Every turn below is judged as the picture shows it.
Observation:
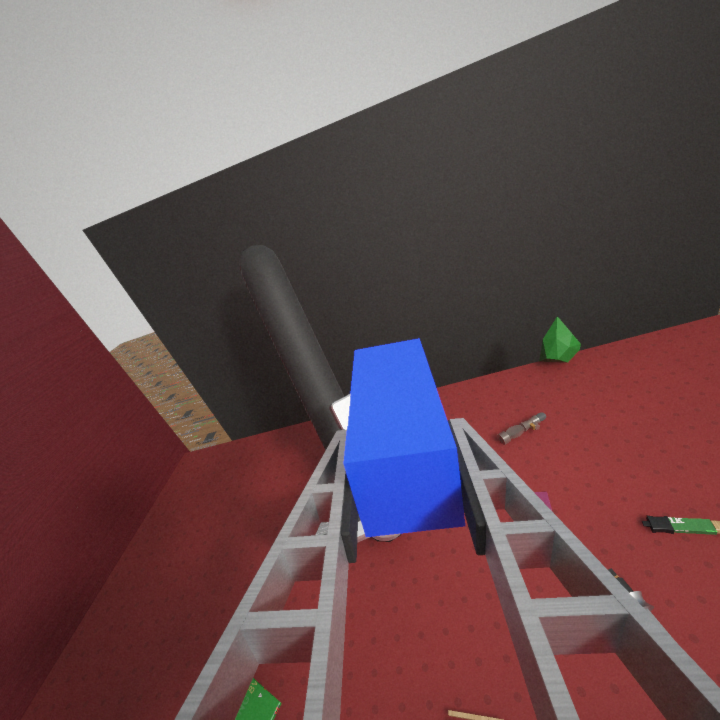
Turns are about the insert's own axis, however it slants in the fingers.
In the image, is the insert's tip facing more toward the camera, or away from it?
Away
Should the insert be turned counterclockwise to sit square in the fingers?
No
